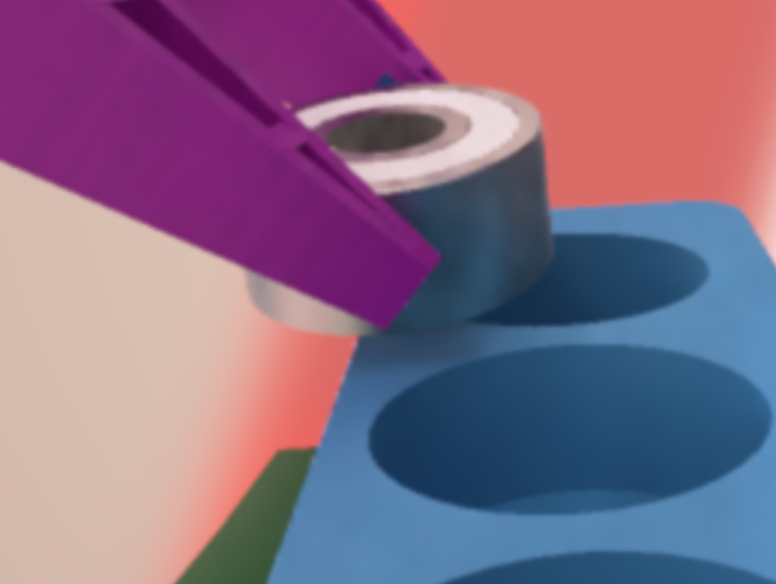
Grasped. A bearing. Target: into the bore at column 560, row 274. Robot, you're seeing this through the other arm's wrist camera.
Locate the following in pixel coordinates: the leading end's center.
(402, 261)

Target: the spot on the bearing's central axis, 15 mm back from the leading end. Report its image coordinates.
(388, 147)

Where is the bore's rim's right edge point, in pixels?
(706, 263)

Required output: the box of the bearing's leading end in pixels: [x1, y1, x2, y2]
[247, 201, 552, 335]

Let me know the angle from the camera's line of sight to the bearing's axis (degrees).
65 degrees

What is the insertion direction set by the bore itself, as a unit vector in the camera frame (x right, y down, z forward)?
[0.05, 0.98, 0.18]

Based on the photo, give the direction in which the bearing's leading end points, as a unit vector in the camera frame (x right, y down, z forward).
[0.06, 0.95, 0.32]

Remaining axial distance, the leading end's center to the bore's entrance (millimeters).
4 mm

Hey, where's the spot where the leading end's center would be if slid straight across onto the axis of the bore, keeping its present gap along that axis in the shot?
(558, 245)

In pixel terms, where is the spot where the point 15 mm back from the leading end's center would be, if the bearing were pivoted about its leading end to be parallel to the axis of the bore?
(393, 141)

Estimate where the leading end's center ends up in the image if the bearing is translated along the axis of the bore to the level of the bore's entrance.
(404, 291)

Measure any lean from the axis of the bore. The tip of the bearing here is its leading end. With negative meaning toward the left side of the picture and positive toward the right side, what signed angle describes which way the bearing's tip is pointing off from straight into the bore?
+2°

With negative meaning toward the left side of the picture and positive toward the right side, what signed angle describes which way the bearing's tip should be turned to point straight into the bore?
-2°

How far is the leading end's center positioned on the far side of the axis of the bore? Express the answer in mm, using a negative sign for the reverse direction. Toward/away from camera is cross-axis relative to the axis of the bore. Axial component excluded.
-2

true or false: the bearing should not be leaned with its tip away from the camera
true
